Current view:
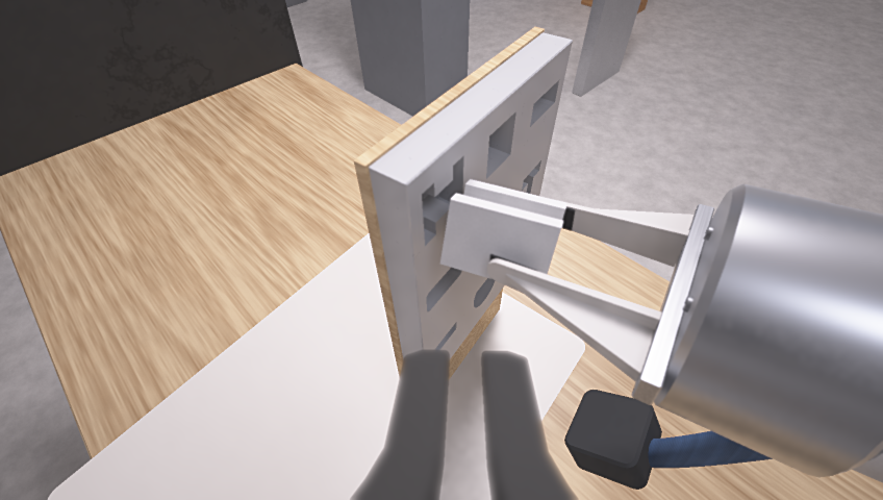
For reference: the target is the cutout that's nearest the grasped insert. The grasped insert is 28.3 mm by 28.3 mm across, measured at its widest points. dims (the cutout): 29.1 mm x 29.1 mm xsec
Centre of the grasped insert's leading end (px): (455, 220)
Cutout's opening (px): (444, 201)
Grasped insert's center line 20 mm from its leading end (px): (501, 232)
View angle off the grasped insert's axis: 78°
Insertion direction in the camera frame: [-0.82, -0.42, 0.39]
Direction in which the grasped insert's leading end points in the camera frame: [-0.94, -0.27, 0.22]
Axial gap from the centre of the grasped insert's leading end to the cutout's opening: 7 mm
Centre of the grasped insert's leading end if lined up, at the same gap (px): (458, 208)
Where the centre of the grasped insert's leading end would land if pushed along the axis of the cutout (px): (441, 213)
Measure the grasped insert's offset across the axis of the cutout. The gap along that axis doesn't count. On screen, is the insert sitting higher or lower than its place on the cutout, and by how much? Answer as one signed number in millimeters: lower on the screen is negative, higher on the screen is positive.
-5 mm
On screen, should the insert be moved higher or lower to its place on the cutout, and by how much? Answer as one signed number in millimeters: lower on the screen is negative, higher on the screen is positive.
+5 mm
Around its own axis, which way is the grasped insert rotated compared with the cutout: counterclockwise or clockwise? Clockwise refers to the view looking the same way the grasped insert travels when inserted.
Clockwise
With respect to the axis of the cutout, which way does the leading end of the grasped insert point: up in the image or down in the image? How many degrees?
Down, 10°
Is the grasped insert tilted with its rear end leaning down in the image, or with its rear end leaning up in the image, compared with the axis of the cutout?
Up
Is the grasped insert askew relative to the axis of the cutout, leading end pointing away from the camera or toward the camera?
Toward
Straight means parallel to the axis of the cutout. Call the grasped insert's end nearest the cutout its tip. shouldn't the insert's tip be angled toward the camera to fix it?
no
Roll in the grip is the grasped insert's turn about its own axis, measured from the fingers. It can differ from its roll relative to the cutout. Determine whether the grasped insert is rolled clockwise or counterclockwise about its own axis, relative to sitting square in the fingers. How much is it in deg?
Clockwise, 23°
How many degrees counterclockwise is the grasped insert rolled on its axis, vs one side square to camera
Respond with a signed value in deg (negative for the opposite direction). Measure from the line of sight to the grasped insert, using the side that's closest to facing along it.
24
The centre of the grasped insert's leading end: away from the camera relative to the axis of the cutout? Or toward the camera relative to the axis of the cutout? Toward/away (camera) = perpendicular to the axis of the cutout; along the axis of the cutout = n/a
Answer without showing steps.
Away
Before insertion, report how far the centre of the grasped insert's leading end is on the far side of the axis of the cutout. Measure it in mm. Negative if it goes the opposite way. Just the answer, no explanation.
3
